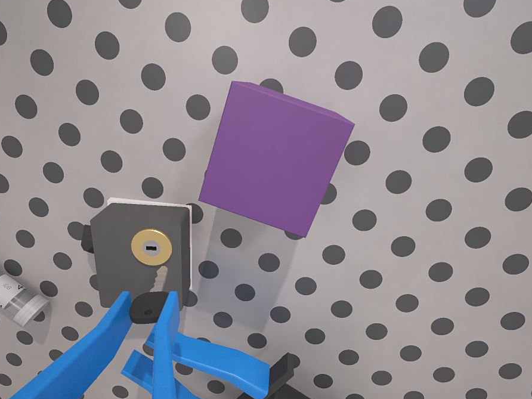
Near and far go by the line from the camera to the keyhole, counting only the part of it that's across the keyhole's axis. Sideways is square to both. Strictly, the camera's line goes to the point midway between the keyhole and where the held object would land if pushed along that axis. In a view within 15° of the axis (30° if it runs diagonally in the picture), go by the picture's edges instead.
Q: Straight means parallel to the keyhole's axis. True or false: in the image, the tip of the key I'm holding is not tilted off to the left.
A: False
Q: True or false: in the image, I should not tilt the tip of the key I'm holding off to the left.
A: True
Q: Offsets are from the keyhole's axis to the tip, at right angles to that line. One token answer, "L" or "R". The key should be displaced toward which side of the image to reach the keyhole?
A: L
